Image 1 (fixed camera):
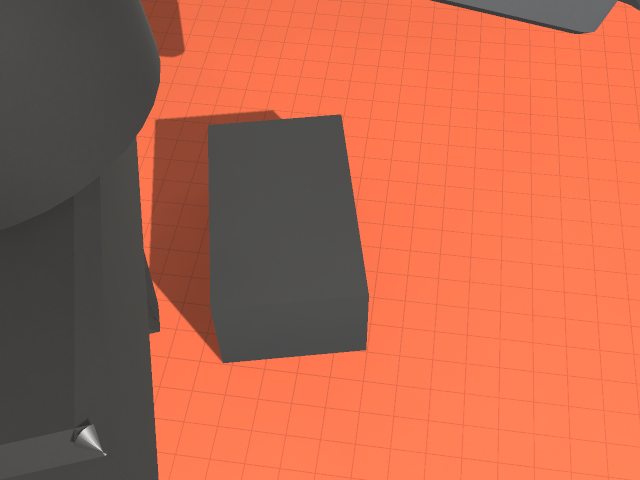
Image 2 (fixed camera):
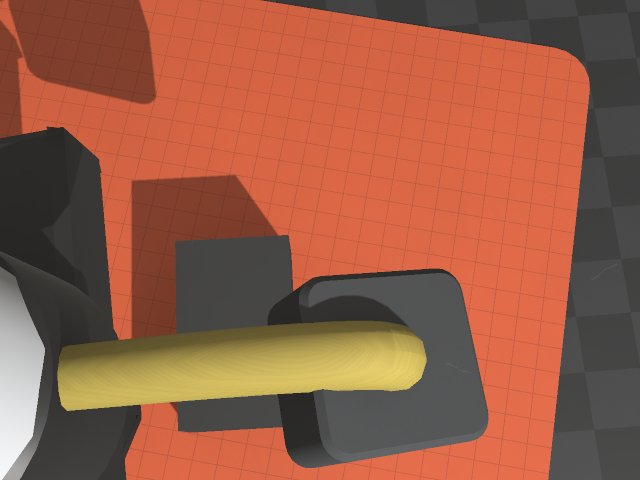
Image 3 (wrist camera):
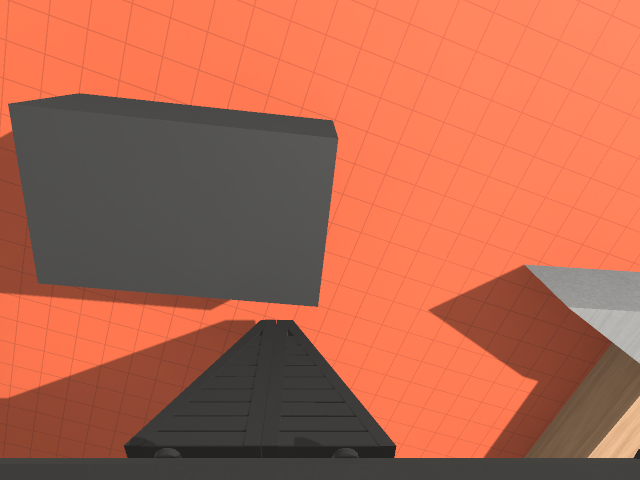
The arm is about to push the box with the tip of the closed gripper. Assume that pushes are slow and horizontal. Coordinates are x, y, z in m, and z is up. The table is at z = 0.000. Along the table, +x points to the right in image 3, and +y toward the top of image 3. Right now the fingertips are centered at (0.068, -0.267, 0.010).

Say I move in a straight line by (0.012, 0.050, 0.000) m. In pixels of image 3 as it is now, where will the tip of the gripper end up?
(317, 184)

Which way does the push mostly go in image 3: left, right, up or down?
up

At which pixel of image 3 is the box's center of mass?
(194, 196)

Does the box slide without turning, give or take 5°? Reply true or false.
false

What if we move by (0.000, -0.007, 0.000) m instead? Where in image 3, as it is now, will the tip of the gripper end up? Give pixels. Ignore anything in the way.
(278, 362)
